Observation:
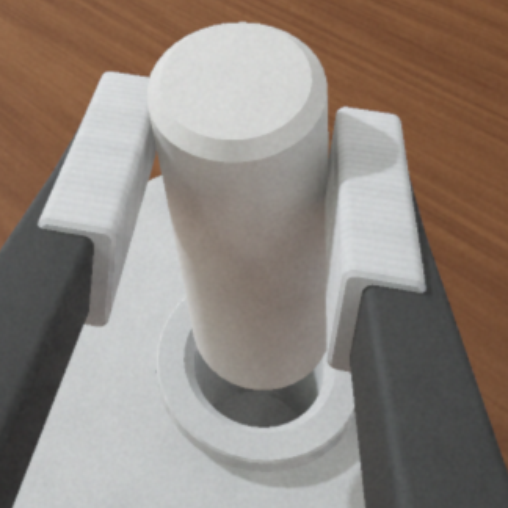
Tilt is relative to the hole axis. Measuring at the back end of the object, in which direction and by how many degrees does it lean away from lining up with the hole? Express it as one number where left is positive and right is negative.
+5°

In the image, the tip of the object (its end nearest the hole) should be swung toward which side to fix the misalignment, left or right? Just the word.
left

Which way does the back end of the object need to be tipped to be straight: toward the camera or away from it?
The back end needs to be tipped away from the camera.

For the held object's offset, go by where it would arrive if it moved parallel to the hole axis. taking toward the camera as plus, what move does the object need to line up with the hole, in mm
-4.8 mm

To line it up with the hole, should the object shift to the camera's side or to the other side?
the other side
